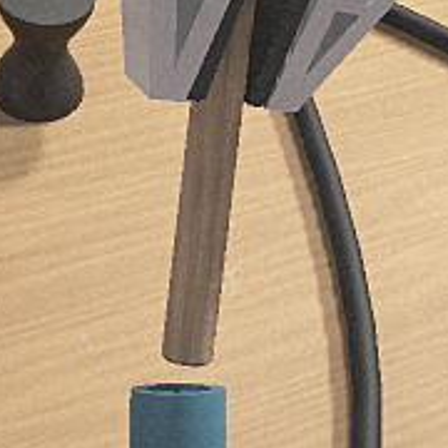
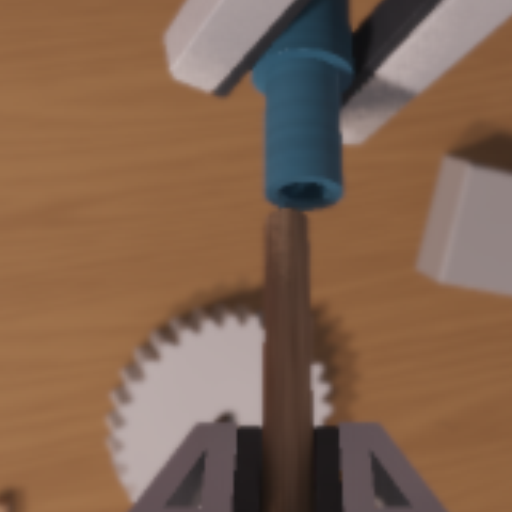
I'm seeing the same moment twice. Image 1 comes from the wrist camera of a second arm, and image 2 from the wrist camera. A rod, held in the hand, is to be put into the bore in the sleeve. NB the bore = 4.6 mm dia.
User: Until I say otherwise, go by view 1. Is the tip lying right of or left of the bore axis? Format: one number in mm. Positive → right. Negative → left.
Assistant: 0.7
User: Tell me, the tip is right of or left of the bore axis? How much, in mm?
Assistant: Right, 0.7 mm
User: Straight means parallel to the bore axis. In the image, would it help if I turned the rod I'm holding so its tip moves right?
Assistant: Yes
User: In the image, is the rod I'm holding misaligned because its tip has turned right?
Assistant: No
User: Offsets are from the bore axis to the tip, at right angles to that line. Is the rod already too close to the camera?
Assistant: No
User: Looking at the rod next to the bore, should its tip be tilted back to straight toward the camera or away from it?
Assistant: Its tip should be tilted back toward the camera.
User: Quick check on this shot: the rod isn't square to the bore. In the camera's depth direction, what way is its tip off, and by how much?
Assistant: Away from the camera, 9°
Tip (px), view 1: [186, 360]
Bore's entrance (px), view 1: [178, 388]
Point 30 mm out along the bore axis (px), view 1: [179, 24]
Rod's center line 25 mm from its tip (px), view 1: [221, 62]
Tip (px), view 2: [286, 218]
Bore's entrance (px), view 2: [304, 194]
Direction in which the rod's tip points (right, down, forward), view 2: [0.00, -0.73, 0.69]
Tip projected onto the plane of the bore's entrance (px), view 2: [286, 199]
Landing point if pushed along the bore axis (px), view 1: [186, 385]
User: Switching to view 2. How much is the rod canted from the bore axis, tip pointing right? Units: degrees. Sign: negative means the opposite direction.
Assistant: 0
